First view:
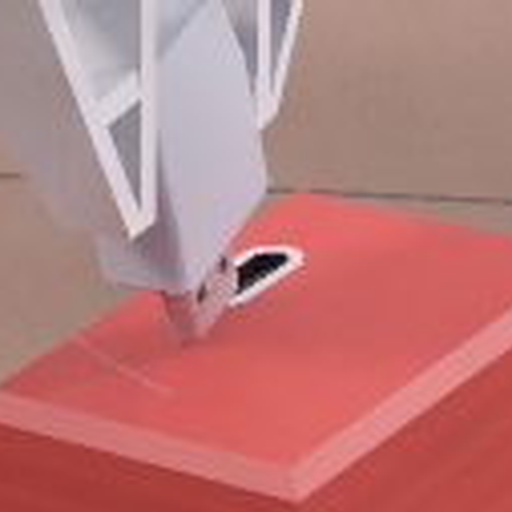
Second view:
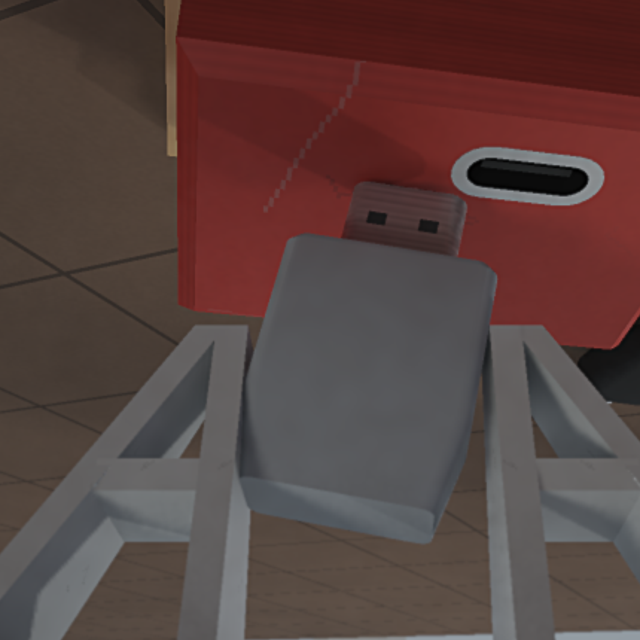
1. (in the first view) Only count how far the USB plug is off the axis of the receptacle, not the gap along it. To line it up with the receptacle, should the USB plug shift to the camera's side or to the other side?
the other side
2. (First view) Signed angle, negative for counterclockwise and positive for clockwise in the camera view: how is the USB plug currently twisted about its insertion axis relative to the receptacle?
-9.6°
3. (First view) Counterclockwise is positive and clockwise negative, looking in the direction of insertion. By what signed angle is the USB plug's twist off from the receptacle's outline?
+9.6°
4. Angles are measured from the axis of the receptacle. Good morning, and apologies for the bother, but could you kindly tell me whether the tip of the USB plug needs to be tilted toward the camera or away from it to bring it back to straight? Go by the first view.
Toward
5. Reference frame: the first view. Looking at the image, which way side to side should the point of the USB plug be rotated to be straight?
Left
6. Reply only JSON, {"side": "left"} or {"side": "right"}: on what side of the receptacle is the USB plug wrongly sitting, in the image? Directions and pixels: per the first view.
{"side": "left"}
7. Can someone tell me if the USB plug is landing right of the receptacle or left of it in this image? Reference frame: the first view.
It's landing left of it.
